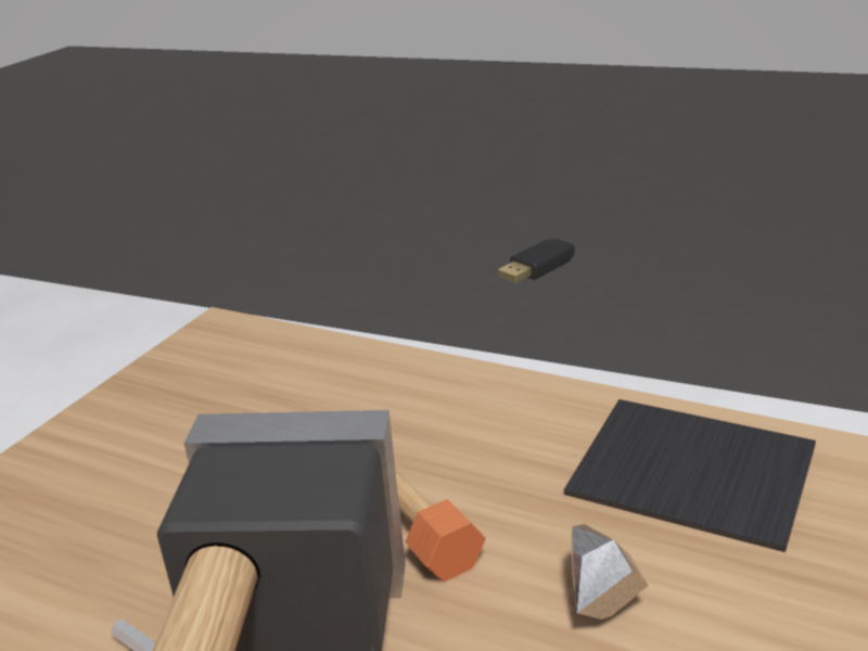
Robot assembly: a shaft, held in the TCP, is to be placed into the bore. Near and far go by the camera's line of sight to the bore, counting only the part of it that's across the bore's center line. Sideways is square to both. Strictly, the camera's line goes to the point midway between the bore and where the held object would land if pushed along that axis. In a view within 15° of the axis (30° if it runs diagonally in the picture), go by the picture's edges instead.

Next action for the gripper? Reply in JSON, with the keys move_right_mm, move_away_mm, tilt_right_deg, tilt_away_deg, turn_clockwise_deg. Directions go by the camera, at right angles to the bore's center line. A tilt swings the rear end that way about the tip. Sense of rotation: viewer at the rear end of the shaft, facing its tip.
{"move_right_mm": 0.1, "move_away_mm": -0.3, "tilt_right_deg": 0, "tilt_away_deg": -1, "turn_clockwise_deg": 0}
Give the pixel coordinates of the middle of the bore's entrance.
[222, 571]
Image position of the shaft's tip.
[222, 573]
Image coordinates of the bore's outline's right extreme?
[259, 583]
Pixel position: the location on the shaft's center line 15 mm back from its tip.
[206, 616]
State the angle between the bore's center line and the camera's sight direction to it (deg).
45.8
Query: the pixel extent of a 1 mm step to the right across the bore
3.9
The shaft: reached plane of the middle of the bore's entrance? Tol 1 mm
yes
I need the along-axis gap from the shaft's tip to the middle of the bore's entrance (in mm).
0.3
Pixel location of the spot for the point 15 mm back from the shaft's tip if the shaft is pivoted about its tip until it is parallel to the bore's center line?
[206, 616]
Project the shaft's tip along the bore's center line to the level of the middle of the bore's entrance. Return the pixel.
[222, 572]
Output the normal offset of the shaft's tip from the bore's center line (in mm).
0.3
